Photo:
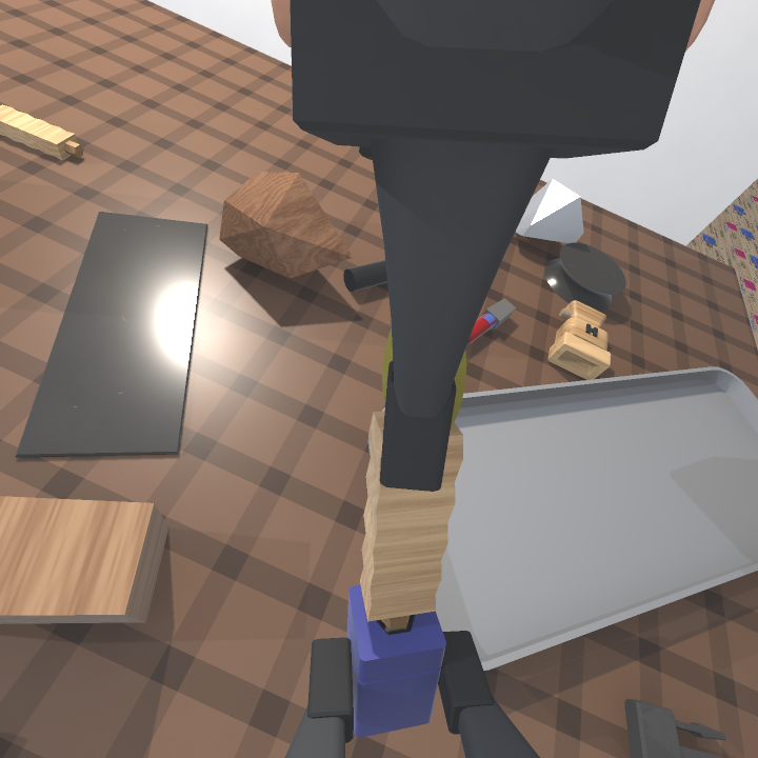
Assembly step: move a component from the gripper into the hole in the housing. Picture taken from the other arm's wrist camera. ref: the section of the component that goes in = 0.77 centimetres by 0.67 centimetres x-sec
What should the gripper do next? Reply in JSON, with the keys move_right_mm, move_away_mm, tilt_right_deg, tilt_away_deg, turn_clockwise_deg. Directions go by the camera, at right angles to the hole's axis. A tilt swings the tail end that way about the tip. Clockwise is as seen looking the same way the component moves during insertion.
{"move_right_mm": 0.1, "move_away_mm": 0.2, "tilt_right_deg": 0, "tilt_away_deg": 0, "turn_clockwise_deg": 0}
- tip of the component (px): (394, 615)
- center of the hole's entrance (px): (394, 614)
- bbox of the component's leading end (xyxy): [378, 600, 410, 630]
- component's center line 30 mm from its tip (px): (406, 514)
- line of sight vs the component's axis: 35°

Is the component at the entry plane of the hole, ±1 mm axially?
yes
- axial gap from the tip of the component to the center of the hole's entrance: 0.2 mm
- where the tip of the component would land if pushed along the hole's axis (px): (394, 615)
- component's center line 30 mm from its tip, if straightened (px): (406, 514)
